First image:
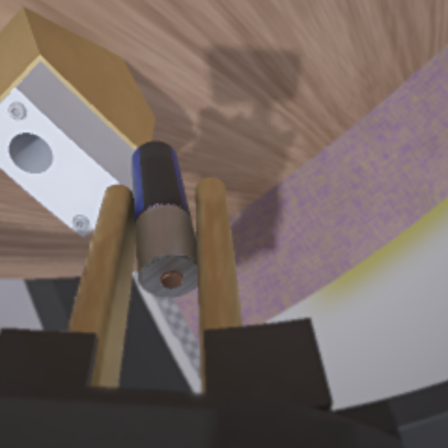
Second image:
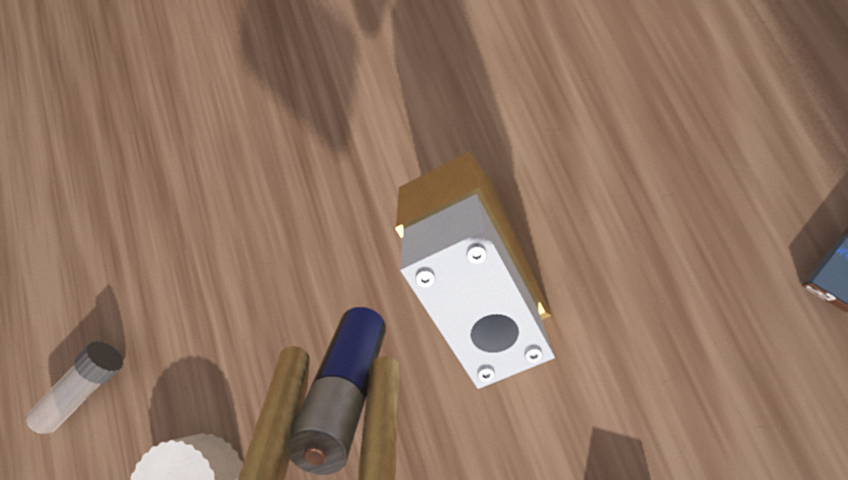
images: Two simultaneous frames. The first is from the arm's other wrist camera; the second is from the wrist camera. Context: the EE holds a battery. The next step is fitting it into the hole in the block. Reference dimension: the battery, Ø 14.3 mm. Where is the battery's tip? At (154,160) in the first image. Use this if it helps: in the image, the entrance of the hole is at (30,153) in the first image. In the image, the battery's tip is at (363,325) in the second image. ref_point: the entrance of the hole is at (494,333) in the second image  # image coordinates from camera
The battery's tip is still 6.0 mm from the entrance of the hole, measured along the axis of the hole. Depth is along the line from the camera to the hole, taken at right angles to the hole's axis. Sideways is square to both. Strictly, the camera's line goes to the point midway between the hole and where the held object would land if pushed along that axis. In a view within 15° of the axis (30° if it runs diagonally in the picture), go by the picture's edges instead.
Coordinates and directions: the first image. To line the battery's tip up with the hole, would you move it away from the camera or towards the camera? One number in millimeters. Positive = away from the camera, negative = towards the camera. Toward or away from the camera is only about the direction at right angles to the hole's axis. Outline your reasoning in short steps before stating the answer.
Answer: The first image: leading end at (154,160), hole at (30,153)
The second image: leading end at (363,325), hole at (494,333)
Let g be the gap along the axis, d the offset away from the first image's camera, and s the offset to the right in the first image
s ≈ 37.9 mm
In the first image it looks -17.7 mm out along the axis: 0.58 g + 0.79 d - 0.17 s = -17.7
In the second image it looks -9.5 mm out along the axis: 0.62 g - 0.5 d - 0.6 s = -9.5
Solving: g = 6.2 mm, d = -18.8 mm
So: 18.8
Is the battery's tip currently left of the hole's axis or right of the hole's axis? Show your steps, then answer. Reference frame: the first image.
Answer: Leading end at (154,160), hole at (30,153)
Gap along the axis ≈ 6.0 mm
Pushed straight in, it lands at (155,150)
Its miss has a component of 116.9 px right
Scale that way ≈ 3.08 px/mm
Offset = 116.9 / 3.08 = 38.0 mm
So: right
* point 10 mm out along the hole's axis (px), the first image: (21,169)
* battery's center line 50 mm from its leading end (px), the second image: (315,453)
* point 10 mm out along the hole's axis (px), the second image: (498,354)
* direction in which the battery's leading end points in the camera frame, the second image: [0.11, -0.43, 0.90]
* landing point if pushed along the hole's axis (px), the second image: (364,314)
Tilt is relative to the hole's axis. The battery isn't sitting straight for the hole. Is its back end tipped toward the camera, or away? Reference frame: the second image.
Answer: Toward
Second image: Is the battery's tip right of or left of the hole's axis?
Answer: left
